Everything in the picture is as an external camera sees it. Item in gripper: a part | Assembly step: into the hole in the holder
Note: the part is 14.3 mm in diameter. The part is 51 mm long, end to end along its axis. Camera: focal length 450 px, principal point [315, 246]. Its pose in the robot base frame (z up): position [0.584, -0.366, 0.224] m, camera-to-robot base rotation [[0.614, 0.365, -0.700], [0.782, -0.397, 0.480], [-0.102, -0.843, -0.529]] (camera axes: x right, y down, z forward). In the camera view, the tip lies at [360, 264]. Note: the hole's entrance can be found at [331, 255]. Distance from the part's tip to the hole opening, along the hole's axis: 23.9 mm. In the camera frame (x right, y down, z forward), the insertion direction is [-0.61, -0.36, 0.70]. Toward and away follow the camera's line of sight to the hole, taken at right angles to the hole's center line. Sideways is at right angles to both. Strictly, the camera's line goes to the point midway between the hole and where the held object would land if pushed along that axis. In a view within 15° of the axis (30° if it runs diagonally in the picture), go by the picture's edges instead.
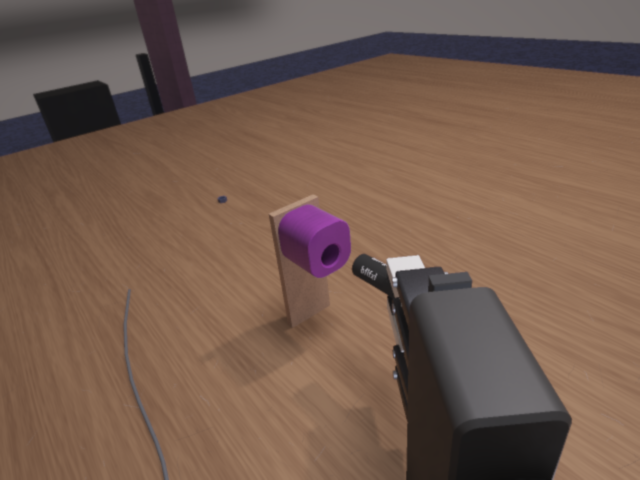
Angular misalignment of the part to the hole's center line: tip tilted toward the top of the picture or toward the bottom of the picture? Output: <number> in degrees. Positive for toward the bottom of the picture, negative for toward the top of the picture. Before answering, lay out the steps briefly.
Tip at [360, 264]
20 mm back along its center line: [384, 278]
If it were straight, that would be at [385, 278]
The difference has a component of 0.2 px toward the top of the picture
At about 1.81 px/mm, that's 0.2 / 1.81 = 0.1 mm
Its tail end leans asin(0.1 / 20) = 0° that way
Answer: 0
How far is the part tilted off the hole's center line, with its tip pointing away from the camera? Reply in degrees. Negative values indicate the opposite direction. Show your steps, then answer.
If it were straight, the part would be seen about 52° from end-on
It's seen about 51° from end-on
Its tail end leans 52 - 51 = 1° nearer to the camera, so its tip points further from the camera
Answer: 1
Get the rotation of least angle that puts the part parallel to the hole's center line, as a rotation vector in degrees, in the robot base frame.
[0, 1, 0]
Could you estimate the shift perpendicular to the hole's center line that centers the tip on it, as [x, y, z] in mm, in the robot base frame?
[0.0, -2.5, -3.4]
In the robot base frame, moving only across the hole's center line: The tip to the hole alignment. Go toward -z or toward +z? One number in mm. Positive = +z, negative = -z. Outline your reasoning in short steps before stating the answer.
Move toward the bottom of the picture ≈ 4.1 mm, along [0.00, -0.73, -0.68]
Move further from the camera ≈ 0.8 mm, along [0.00, 0.68, -0.73]
z: 4.1 × -0.68 + 0.8 × -0.73 = -3.4 mm
Answer: -3.4
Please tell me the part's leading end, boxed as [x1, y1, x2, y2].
[351, 253, 369, 275]
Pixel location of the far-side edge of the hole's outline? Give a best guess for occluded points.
[338, 259]
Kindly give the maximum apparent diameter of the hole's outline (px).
24
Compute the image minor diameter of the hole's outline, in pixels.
16
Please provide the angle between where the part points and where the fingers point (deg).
36
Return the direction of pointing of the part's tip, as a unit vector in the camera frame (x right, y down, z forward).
[-0.61, -0.36, 0.71]
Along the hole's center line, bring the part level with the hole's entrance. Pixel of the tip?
[333, 249]
